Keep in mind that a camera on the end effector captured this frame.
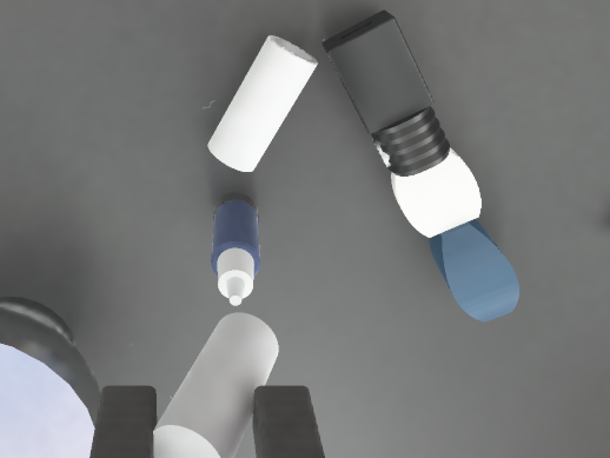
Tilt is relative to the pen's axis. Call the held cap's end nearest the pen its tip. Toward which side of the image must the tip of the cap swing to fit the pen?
Left

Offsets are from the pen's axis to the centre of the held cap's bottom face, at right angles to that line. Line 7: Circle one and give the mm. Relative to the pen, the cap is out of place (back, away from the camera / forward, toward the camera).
Back, away from the camera, 3 mm

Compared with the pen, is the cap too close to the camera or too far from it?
Too far

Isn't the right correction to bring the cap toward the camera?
Yes

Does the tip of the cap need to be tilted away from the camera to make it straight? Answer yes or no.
no

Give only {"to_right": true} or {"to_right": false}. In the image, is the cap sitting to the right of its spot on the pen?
{"to_right": true}

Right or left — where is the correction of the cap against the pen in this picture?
Left

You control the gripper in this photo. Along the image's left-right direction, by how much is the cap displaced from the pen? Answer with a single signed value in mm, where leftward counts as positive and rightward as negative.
-2 mm
